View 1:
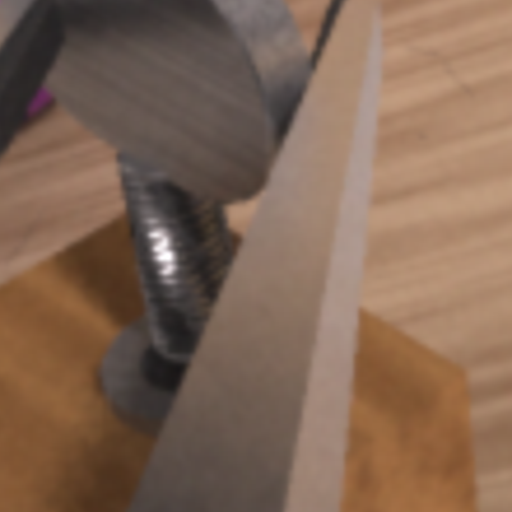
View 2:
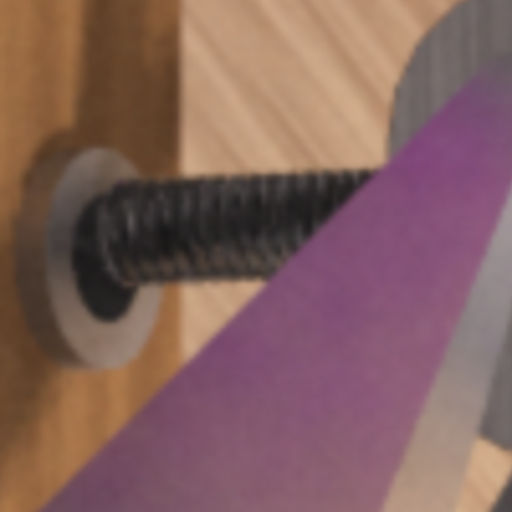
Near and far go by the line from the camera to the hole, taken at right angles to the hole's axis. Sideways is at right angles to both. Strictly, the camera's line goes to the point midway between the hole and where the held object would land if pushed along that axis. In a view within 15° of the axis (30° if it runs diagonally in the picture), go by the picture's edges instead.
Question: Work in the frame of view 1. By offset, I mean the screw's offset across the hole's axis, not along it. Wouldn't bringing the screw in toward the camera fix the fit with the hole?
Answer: Yes
